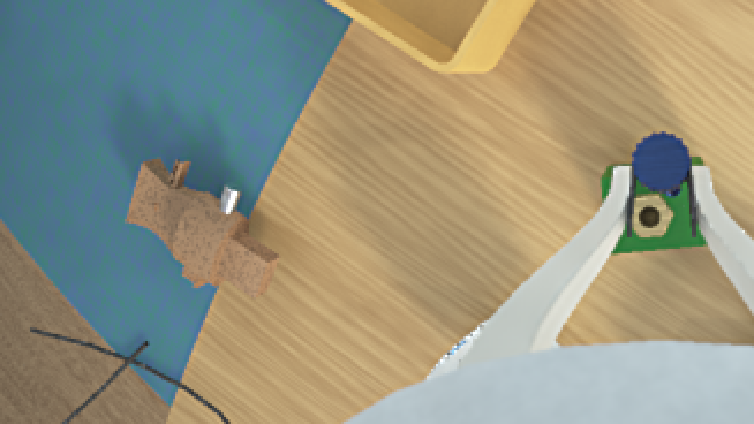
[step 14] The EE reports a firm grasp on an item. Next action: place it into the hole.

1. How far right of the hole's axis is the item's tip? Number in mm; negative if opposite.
6.6

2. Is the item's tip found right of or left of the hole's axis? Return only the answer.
Right

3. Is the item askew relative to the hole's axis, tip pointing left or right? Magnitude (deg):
Right, 4.5°

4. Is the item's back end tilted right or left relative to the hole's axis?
Left

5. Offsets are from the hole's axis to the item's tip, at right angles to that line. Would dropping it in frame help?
Yes

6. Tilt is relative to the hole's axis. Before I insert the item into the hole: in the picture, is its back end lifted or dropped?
Lifted

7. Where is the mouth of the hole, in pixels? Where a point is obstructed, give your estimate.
x=649, y=217

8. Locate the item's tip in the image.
x=672, y=187

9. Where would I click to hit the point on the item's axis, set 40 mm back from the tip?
x=661, y=161

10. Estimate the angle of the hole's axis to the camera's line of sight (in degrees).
11.3°

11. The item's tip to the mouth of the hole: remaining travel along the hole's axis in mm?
Hard to tell when looking along the axis: about 0 to 11 mm. A side view would help.

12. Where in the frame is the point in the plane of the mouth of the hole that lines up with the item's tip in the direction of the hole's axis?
x=671, y=186
